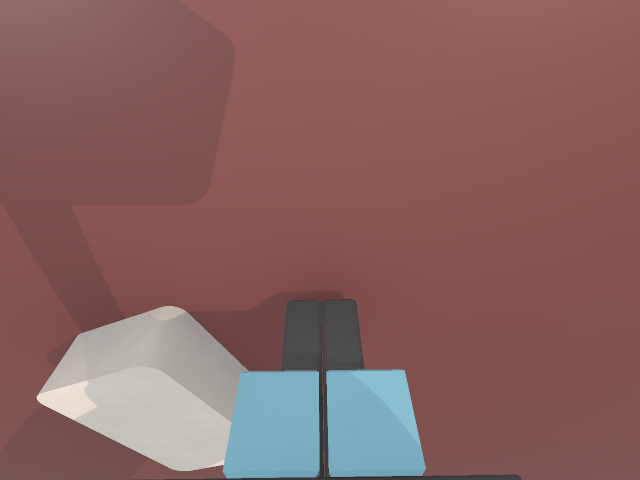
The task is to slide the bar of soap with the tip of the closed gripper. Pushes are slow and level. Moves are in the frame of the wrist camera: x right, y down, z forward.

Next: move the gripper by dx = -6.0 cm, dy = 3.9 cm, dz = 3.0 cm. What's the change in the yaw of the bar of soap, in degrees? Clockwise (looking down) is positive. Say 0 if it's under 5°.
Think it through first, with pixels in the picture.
The push goes from (321, 311) to (194, 380).
In the picture, it goes mostly left.
The center of mass is at (178, 399). Projected to the push's height, it's at (182, 385).
The push's line passes through the center of mass.
Pushing left, through the center of mass, slides it with almost no turn.
Answer: 0
